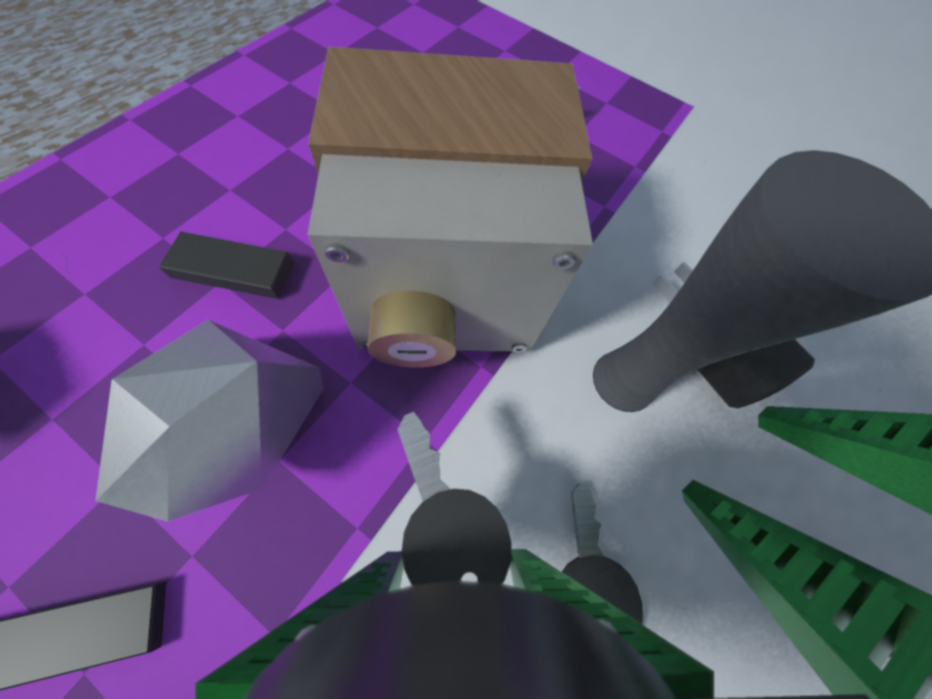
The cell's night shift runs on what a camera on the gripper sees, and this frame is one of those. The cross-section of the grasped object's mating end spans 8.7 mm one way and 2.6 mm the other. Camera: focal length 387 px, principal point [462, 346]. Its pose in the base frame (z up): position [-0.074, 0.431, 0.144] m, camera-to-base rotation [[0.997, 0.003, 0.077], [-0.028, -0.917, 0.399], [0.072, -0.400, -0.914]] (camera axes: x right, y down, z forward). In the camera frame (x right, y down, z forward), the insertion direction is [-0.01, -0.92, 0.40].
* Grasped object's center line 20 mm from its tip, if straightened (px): [406, 489]
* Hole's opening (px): [412, 352]
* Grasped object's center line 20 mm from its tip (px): [434, 483]
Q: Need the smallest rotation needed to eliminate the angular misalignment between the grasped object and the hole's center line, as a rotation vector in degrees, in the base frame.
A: [0, 0, -21]
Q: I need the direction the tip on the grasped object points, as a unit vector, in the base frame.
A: [-0.35, 0.94, -0.01]
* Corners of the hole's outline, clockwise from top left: [397, 350], [426, 350], [426, 354], [397, 353]
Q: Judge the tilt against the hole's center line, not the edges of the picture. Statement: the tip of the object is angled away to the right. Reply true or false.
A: false
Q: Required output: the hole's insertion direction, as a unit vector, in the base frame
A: [0.01, 1.00, 0.00]
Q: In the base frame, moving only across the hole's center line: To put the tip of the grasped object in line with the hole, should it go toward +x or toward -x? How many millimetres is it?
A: 0.1 mm -x
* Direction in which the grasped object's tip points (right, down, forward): [-0.38, -0.86, 0.35]
